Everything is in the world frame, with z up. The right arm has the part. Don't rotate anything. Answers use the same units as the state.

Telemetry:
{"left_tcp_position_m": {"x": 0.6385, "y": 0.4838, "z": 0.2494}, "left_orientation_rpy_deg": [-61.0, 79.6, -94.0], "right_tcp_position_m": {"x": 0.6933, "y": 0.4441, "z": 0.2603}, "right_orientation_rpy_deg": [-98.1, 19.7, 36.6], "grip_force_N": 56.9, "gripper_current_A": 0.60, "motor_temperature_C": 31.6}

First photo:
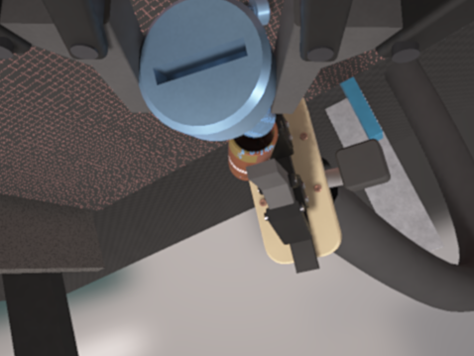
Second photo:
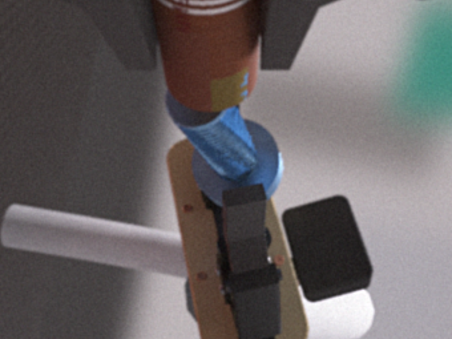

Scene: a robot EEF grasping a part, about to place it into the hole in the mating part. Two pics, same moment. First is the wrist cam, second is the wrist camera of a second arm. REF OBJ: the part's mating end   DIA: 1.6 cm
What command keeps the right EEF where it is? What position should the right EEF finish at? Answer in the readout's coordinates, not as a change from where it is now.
{"x": 0.6933, "y": 0.4441, "z": 0.2603}
